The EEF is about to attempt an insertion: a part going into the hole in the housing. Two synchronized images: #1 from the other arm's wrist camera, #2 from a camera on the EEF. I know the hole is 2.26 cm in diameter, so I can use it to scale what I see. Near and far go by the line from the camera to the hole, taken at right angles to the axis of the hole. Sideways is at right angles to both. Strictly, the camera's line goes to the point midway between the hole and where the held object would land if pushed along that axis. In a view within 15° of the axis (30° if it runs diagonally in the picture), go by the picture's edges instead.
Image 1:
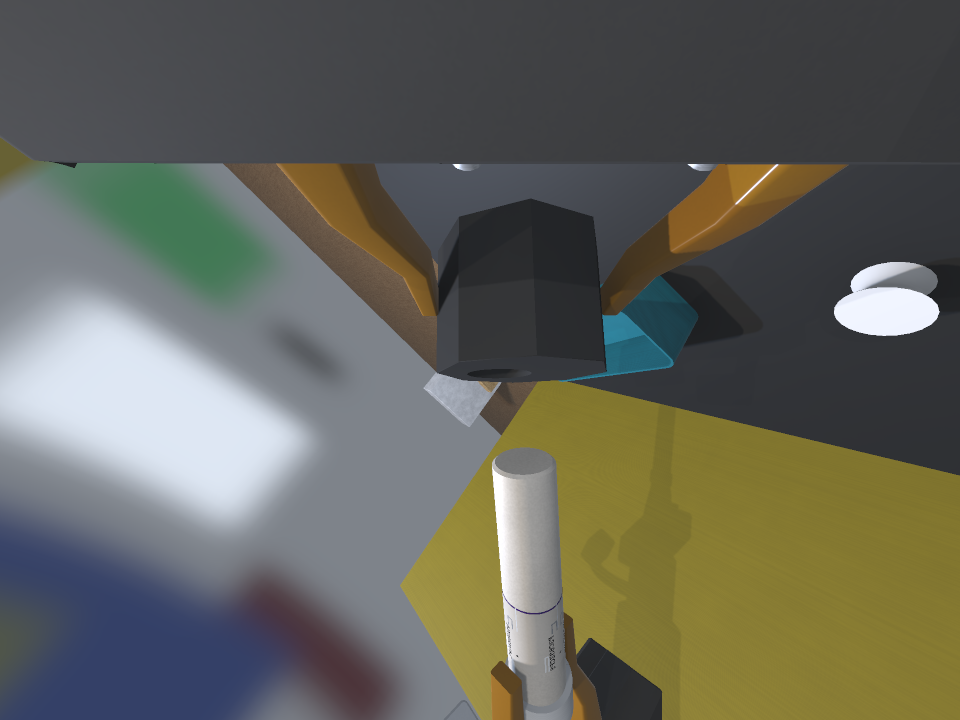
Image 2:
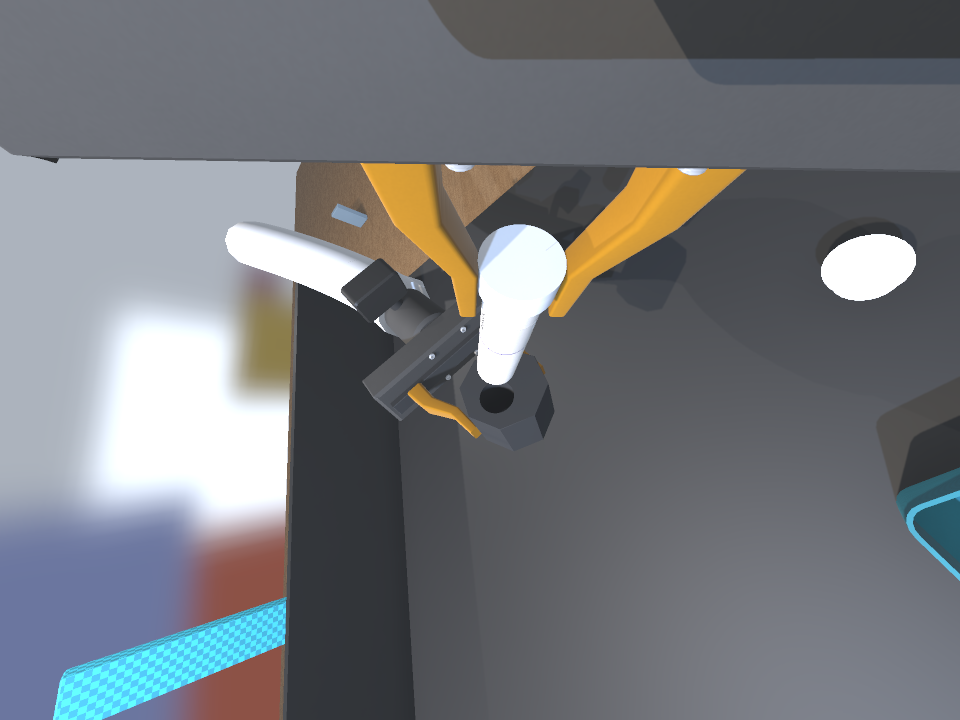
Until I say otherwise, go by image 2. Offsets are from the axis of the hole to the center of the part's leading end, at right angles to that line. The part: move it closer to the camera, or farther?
Closer
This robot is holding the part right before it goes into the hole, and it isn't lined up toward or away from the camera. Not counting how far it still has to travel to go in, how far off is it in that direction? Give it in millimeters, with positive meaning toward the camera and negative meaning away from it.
-1.6 mm
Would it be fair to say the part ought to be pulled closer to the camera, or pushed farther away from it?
pulled
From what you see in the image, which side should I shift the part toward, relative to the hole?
The left
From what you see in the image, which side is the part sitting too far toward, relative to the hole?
The right
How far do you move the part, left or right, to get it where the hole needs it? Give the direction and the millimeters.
7.7 mm left
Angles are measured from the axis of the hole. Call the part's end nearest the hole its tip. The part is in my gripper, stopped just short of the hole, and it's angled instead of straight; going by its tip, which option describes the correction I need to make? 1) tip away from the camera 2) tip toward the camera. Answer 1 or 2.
2
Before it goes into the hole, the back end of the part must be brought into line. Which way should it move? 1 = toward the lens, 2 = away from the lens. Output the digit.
2
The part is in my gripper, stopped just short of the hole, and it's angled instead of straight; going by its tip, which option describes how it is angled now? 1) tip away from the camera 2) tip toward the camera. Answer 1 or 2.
1
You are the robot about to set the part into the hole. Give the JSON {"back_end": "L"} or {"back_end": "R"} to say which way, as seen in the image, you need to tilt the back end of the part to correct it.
{"back_end": "L"}
